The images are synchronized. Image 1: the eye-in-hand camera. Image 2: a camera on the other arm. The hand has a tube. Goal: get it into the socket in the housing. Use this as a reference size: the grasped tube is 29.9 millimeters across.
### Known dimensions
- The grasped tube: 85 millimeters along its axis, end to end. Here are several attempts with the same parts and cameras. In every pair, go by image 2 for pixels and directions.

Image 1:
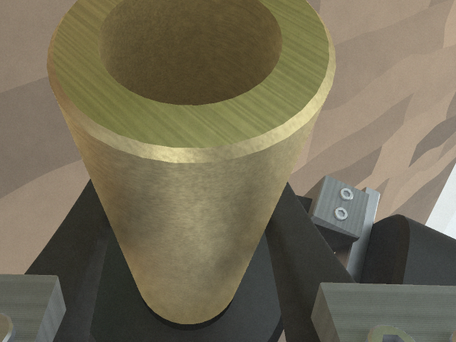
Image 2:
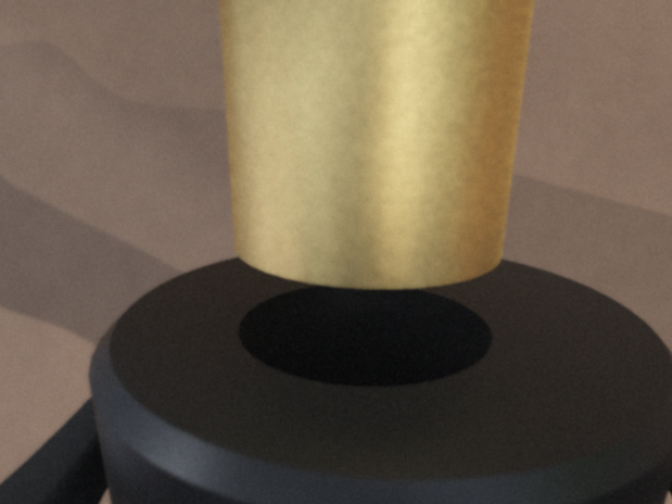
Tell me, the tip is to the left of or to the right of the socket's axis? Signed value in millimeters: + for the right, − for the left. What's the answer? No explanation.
0

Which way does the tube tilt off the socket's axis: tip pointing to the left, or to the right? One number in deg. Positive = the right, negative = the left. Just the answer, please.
0

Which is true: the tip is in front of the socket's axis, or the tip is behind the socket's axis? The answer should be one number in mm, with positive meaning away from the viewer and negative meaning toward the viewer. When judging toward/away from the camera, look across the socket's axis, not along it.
0
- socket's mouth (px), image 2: (366, 325)
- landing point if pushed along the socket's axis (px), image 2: (366, 325)

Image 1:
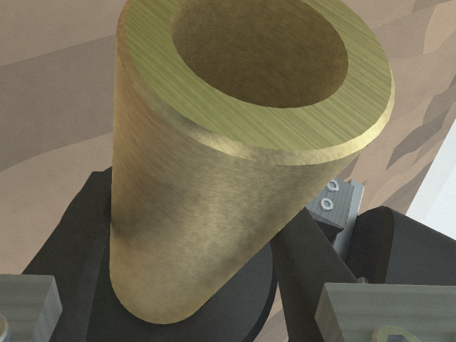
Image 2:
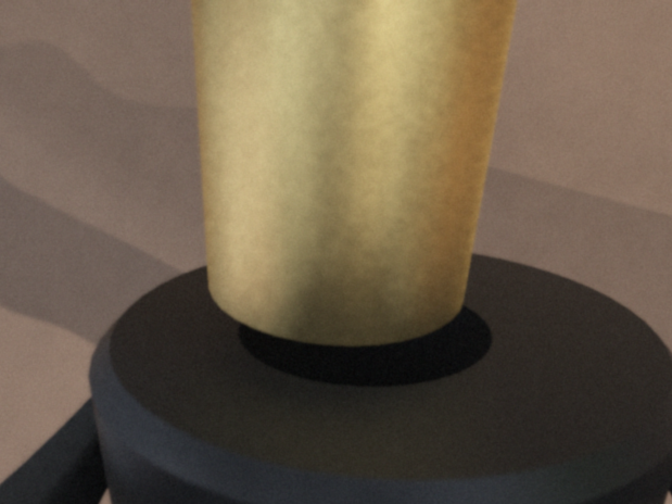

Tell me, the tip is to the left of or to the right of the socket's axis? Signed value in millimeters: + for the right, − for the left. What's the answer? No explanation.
-3

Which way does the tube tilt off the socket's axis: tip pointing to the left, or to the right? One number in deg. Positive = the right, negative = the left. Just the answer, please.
-3

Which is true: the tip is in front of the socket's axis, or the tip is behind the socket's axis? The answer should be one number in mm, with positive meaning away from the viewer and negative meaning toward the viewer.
1
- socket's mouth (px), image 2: (366, 325)
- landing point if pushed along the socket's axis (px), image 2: (338, 319)

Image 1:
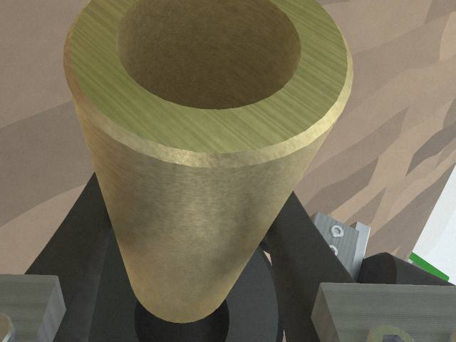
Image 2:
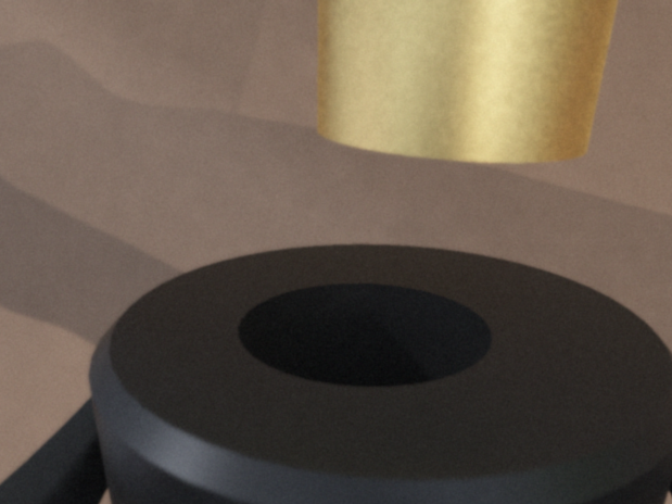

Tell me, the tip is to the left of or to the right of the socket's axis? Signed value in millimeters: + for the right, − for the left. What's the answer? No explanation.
8

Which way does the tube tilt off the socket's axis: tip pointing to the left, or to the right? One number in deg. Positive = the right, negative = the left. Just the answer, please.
-1

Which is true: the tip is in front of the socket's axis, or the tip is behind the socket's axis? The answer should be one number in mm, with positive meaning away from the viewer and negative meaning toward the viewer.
5
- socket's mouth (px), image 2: (366, 325)
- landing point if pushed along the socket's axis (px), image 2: (435, 314)

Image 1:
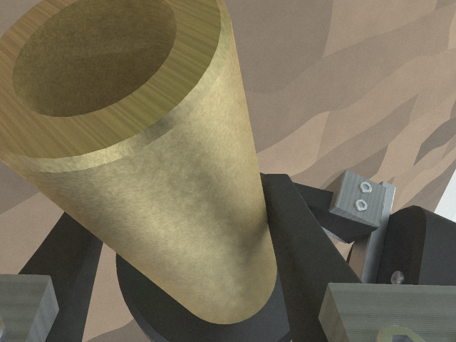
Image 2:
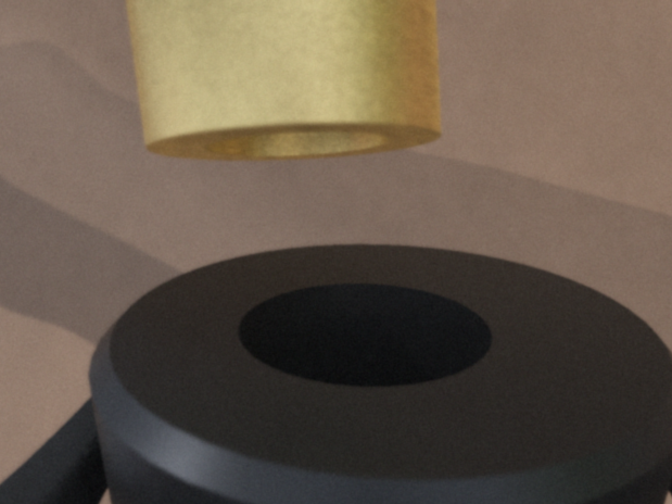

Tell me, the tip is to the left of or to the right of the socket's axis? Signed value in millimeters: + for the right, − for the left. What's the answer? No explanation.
-8

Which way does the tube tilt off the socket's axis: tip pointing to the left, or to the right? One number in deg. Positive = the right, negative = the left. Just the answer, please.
5

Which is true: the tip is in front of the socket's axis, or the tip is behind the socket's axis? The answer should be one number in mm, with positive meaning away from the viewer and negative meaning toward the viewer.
-1
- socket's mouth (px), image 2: (366, 325)
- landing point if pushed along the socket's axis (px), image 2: (301, 326)
